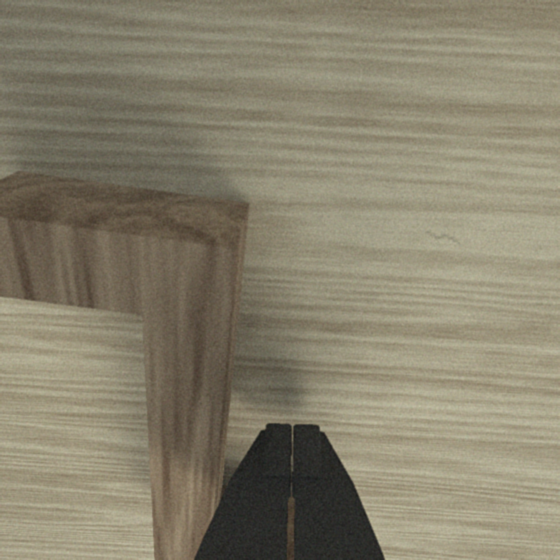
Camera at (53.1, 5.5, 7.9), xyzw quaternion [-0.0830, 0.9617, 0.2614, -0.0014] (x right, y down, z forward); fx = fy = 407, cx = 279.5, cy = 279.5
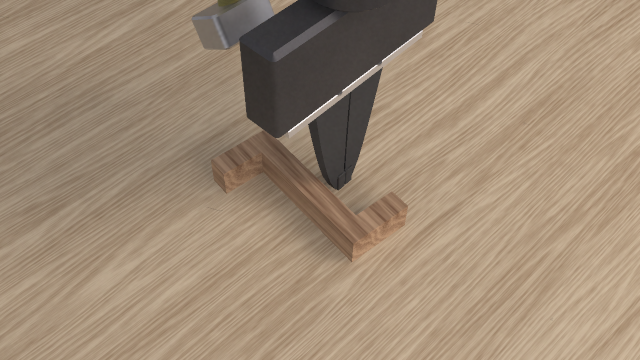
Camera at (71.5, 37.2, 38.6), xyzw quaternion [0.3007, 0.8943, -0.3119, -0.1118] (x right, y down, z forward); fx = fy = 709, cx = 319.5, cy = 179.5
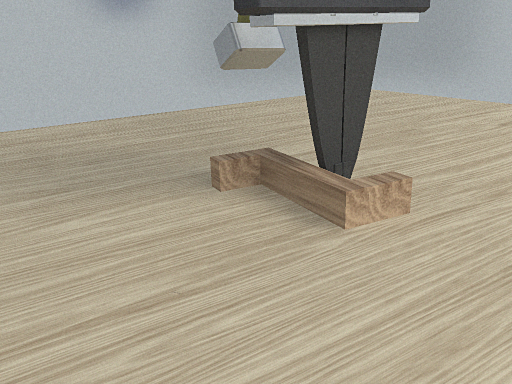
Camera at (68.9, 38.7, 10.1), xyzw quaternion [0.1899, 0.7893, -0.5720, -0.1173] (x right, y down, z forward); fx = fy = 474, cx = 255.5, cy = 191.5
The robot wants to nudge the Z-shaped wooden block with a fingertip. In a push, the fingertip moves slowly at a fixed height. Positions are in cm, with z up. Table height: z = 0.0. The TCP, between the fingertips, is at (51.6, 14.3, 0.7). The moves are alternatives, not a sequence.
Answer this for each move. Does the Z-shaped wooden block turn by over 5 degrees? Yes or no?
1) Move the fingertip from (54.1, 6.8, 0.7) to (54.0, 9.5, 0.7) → No
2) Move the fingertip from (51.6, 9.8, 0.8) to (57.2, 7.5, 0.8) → Yes
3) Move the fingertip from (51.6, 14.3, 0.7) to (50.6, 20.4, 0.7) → Yes
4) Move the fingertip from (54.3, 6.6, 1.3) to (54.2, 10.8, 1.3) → No
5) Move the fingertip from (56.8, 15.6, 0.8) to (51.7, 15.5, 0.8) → Yes
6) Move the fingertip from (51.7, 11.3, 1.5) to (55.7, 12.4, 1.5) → Yes
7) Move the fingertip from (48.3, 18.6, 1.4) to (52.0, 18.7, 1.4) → Yes
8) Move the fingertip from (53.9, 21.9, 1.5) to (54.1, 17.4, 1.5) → No
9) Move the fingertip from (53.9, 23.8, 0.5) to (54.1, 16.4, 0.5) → No
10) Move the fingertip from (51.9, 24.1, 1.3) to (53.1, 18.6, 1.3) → No
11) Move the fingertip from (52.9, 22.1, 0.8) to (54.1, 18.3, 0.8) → No
